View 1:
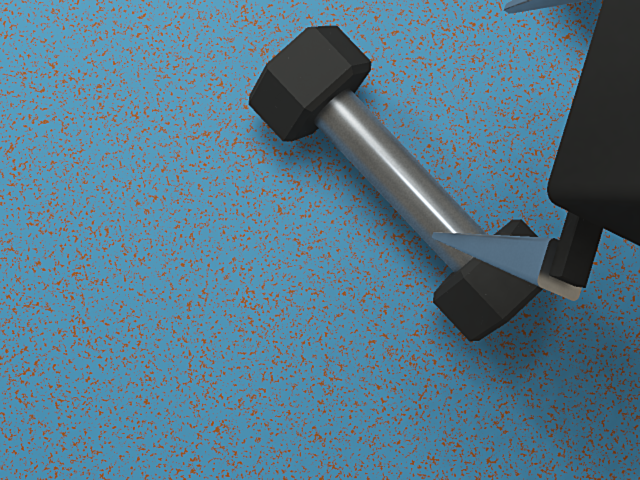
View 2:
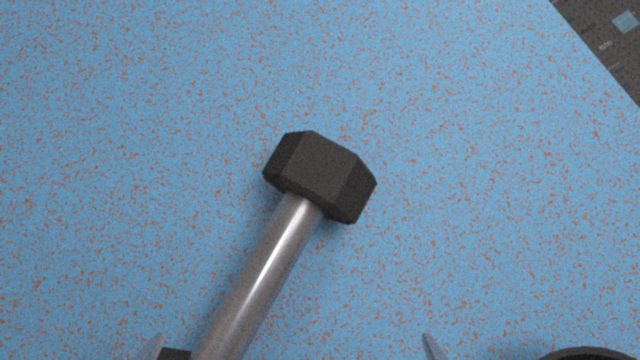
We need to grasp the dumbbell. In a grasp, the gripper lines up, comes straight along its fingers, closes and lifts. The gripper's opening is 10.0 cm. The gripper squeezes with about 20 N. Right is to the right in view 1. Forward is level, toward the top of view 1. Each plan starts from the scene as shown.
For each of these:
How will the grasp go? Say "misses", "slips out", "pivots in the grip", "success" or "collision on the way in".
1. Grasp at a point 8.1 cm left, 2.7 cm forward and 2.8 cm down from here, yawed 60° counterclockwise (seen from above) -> misses
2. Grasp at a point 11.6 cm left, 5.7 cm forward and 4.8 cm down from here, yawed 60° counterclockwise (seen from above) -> collision on the way in
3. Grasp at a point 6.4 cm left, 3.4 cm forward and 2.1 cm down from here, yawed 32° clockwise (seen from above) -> misses
